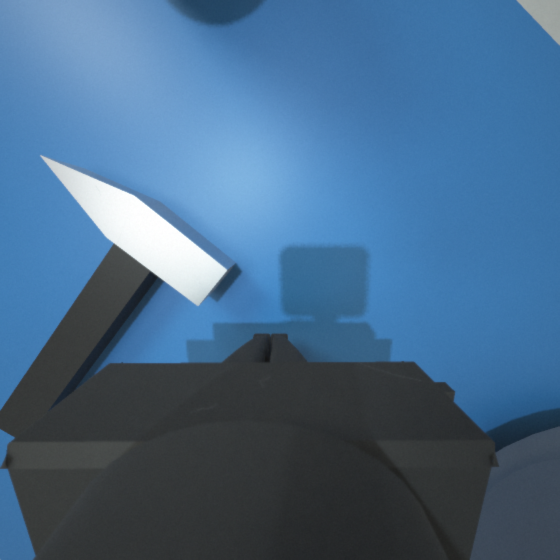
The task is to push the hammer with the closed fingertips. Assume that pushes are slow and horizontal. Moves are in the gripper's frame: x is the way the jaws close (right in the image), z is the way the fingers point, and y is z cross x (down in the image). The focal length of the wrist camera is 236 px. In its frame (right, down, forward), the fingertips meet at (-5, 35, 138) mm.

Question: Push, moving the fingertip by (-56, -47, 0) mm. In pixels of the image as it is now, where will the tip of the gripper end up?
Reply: (166, 261)

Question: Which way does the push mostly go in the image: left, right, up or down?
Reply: left

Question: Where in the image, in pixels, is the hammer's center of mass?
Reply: (152, 248)

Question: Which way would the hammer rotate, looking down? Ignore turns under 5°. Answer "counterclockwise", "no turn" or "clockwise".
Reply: no turn

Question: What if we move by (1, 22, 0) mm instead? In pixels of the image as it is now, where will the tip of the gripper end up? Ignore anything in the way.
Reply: (273, 373)

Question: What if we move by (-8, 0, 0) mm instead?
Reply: (257, 340)

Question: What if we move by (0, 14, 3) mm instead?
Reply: (271, 358)

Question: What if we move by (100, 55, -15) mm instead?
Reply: (445, 439)
